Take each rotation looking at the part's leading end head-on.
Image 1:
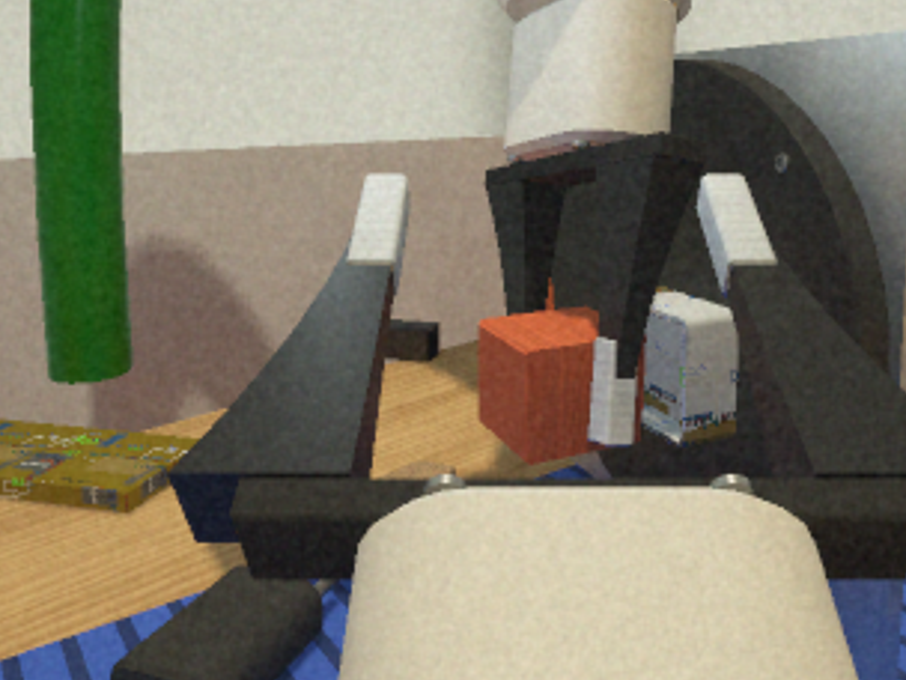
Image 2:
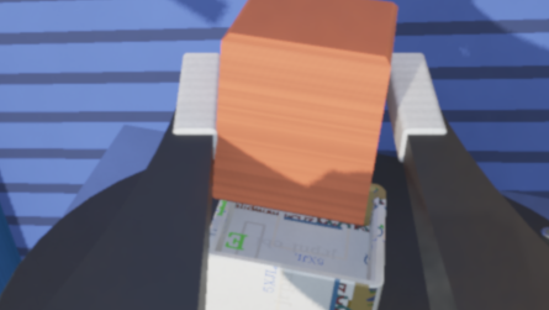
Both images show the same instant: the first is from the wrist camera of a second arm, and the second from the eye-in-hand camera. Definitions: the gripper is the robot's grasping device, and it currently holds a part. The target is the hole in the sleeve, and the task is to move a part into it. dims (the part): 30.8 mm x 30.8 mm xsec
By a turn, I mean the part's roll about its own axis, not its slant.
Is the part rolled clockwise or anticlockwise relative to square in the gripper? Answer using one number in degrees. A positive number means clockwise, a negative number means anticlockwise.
-12

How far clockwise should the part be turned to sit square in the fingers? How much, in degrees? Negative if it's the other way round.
12
